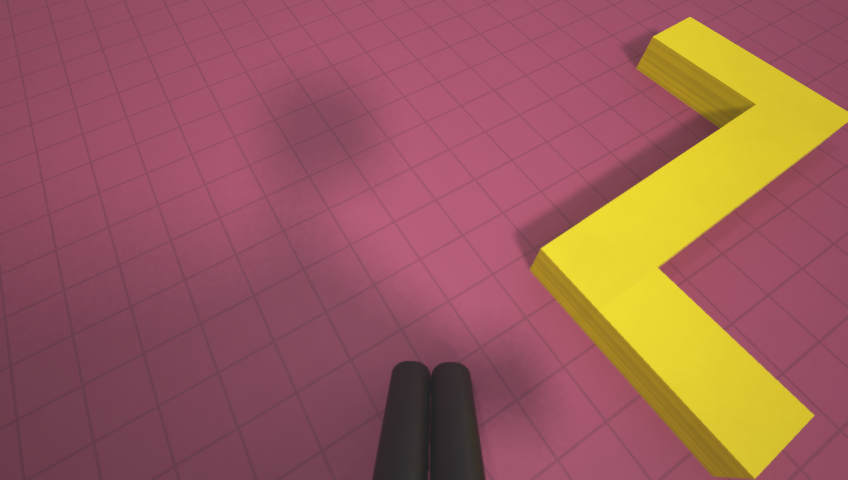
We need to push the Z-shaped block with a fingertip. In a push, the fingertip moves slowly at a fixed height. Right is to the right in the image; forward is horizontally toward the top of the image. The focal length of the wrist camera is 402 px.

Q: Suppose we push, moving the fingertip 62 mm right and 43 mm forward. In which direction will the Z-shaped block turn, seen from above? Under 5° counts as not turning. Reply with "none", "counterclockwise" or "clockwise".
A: none
